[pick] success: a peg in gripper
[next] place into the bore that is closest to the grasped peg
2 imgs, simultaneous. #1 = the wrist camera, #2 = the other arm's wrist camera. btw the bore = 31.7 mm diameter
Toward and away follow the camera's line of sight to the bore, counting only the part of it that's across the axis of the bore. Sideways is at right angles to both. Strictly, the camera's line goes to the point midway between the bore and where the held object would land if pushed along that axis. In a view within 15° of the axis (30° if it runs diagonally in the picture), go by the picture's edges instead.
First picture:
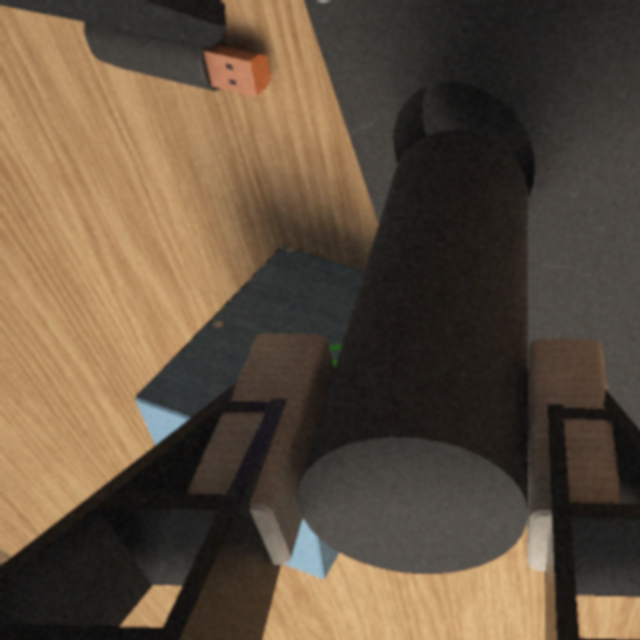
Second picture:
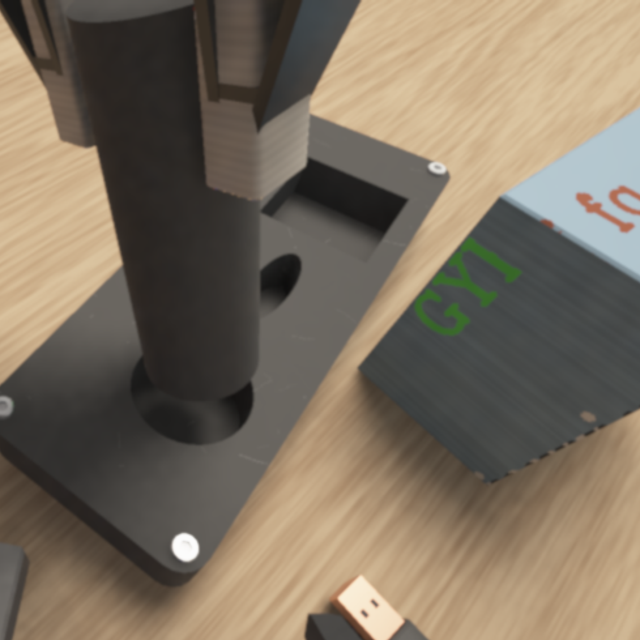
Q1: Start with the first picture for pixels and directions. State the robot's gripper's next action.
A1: Swing the peg's back end 12.6° left and 11.5° to the far side, pivoting on its tip. Move the peg 4.0 mm left and 1.8 mm to the near side. Then slide it straight in.
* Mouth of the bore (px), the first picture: (462, 159)
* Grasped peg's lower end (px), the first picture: (459, 196)
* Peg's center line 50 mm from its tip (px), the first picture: (436, 359)
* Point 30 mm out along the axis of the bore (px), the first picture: (403, 236)
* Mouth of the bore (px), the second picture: (191, 387)
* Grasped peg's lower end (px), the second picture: (200, 357)
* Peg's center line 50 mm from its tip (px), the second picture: (180, 170)
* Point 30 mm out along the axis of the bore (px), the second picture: (214, 317)
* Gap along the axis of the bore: 8.0 mm
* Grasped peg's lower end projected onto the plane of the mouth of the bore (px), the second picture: (195, 373)
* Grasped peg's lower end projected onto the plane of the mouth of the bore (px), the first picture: (473, 177)
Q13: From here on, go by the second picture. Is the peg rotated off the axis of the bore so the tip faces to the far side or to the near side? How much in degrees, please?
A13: Near side, 6.1°
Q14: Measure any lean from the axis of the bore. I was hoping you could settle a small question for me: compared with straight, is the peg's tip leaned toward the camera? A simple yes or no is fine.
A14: Yes
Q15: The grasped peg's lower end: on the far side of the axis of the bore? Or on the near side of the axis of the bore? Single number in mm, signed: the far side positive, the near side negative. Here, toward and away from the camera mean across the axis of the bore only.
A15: 4.4
